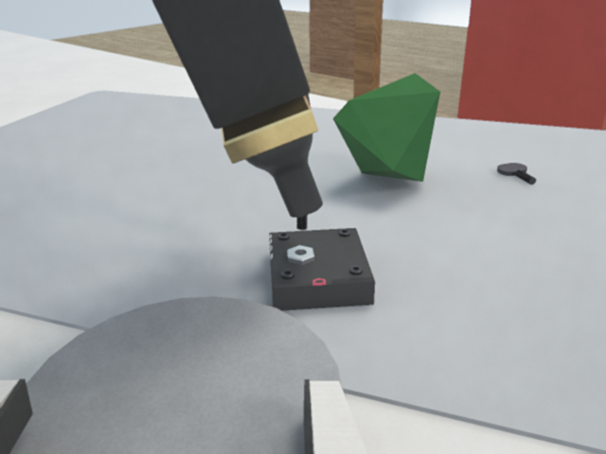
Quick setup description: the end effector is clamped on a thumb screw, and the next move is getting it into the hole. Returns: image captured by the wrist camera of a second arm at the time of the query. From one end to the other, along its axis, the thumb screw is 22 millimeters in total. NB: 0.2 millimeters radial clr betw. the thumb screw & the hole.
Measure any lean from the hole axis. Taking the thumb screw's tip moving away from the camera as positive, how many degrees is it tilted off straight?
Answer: -10°

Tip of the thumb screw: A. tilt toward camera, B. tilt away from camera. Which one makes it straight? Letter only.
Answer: B

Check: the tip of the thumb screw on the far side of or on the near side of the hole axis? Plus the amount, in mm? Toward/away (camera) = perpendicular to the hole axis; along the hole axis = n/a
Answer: 3 mm to the far side

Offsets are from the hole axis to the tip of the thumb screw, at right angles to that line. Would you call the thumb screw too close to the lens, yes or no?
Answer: No

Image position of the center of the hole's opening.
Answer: (300, 252)

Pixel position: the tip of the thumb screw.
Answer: (301, 228)

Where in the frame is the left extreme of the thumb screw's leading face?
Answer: (296, 228)

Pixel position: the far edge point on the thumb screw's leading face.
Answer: (301, 226)

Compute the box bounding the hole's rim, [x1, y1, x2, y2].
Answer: [294, 249, 306, 255]

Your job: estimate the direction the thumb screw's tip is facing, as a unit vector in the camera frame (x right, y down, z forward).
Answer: [-0.01, 0.95, 0.31]

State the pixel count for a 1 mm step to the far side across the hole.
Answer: 1.5

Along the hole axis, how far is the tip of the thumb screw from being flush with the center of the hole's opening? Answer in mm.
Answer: 8 mm

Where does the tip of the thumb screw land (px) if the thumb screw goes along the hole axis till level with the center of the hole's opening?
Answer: (302, 247)
